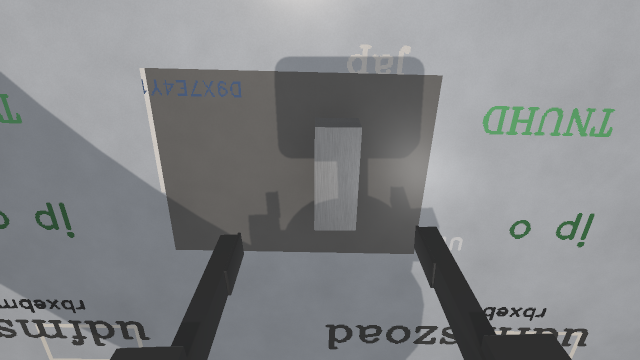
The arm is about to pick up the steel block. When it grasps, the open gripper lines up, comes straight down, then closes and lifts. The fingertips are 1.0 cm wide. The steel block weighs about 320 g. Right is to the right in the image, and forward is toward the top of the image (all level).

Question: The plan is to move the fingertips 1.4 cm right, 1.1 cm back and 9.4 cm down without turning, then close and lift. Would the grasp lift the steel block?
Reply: Yes.
